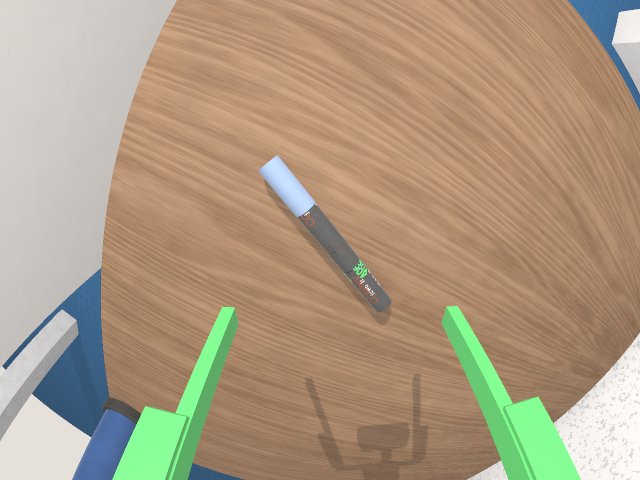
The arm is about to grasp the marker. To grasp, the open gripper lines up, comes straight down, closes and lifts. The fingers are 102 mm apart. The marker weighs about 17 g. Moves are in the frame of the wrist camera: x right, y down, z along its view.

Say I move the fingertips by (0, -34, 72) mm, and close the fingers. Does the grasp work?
Yes

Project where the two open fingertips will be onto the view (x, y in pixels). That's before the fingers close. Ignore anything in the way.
(264, 242) and (404, 243)

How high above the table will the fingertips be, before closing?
5 mm

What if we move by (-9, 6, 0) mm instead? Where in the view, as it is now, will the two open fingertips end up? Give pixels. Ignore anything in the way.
(220, 326) and (425, 327)

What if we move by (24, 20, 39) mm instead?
(294, 330) and (449, 325)

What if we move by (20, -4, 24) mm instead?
(283, 299) and (457, 296)

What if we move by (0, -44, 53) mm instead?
(258, 228) and (412, 230)

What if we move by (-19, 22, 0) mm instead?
(205, 353) and (404, 358)

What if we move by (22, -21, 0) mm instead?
(280, 273) and (482, 271)

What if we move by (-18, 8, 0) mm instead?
(204, 328) and (408, 332)

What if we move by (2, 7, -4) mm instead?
(239, 331) and (448, 329)
